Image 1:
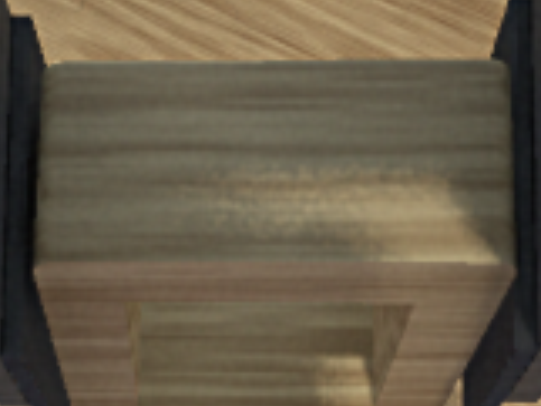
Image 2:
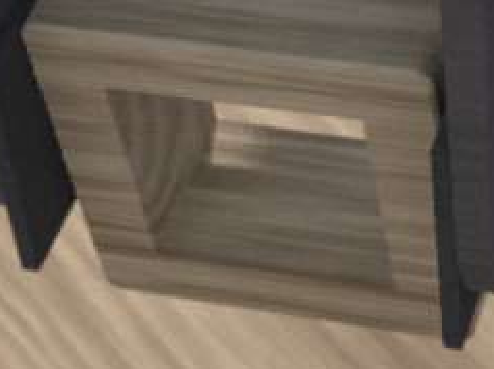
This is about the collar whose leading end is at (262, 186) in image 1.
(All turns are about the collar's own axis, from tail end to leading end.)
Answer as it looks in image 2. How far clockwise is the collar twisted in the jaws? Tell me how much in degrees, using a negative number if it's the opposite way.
-2.8
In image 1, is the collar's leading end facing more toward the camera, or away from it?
away
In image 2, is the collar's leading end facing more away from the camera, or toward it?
toward
